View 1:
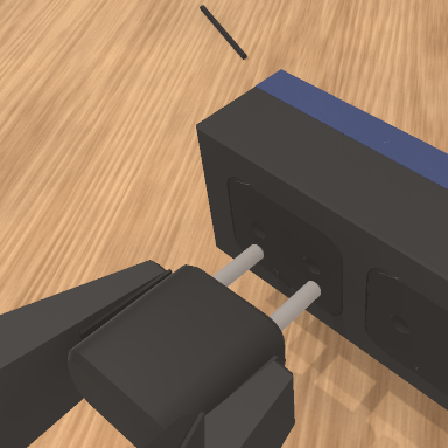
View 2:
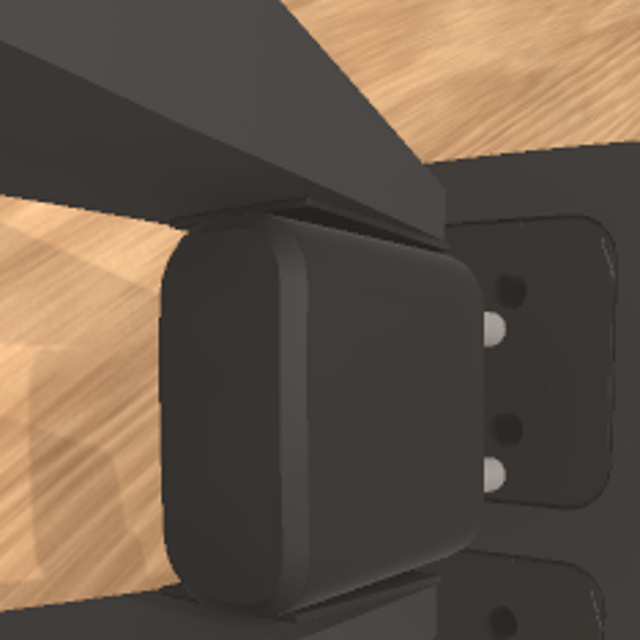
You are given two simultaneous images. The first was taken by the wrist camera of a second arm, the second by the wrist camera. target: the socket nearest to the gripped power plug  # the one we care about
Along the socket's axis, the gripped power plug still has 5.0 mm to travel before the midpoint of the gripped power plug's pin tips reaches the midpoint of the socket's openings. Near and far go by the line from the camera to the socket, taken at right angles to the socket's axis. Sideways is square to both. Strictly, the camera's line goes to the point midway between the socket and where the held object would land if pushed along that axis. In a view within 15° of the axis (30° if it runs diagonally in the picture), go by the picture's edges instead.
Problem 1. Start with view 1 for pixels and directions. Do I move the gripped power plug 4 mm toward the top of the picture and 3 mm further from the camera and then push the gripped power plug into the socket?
Not yet. Tilt the gripped power plug's back end 3° further from the camera, pivoting on its tip. Then make that move, and push it straight in.
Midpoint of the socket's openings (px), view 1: (284, 246)
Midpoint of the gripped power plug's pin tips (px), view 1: (286, 268)
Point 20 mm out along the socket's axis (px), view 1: (227, 296)
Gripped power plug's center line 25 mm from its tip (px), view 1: (211, 332)
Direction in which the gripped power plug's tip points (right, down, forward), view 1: [0.61, -0.46, 0.65]
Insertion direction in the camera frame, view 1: [0.62, -0.50, 0.61]
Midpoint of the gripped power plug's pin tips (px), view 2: (491, 401)
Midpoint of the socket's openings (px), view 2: (507, 360)
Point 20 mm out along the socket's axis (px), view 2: (424, 355)
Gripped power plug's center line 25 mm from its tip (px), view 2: (387, 407)
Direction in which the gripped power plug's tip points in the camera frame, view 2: [0.43, -0.05, 0.90]
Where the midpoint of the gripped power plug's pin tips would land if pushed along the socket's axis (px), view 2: (510, 401)
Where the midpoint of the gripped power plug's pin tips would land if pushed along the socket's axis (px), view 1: (300, 255)
